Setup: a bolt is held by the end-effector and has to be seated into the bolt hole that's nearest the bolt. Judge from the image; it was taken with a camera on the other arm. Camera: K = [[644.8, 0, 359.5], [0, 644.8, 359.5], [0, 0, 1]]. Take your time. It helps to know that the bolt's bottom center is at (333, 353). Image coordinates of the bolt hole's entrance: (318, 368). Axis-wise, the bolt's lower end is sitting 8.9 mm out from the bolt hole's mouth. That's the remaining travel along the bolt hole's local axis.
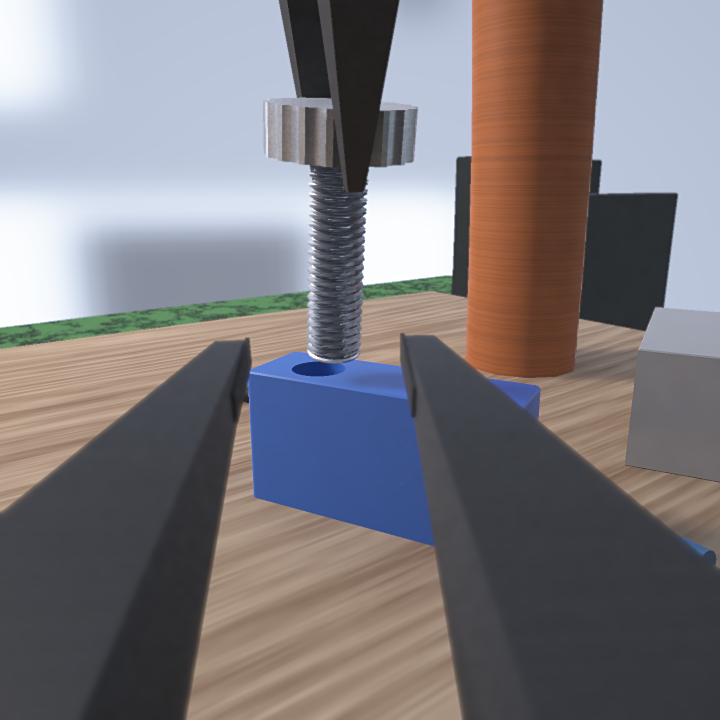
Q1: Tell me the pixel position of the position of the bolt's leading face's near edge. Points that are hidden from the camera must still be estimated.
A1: (333, 363)
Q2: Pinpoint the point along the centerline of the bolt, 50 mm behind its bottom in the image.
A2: (337, 216)
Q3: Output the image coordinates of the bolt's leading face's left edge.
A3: (308, 352)
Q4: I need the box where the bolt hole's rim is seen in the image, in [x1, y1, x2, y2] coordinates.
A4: [291, 361, 345, 376]
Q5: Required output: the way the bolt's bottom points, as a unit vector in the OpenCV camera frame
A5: [-0.04, 0.90, 0.43]
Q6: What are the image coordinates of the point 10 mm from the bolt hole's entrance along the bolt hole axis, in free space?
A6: (318, 343)
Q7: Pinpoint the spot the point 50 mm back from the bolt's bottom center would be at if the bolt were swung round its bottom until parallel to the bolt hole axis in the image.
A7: (331, 213)
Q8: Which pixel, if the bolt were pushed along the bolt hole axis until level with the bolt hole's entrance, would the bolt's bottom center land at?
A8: (334, 376)
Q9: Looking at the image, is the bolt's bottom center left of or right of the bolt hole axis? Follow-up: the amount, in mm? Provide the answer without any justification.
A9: right, 6 mm
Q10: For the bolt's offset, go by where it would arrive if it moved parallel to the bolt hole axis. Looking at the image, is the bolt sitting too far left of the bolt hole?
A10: No
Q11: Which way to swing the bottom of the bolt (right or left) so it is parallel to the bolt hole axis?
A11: right
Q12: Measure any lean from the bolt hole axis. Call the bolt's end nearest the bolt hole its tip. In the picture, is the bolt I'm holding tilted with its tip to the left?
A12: Yes
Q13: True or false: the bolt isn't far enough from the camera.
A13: True
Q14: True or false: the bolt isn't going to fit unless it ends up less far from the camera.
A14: False
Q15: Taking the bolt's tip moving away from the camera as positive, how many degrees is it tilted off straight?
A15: 10°
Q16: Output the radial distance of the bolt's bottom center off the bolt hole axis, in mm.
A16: 12 mm
